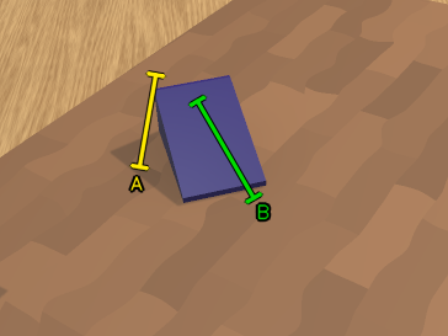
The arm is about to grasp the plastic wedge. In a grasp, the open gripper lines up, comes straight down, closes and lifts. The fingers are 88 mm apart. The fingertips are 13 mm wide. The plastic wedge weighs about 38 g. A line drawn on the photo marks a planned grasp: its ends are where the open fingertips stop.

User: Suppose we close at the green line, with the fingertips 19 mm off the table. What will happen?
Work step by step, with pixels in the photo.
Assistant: Open fingertips: (197, 101) and (253, 197)
Way in: a finger hits the plastic wedge at (205, 81).
Answer: A finger hits the plastic wedge on the way in.
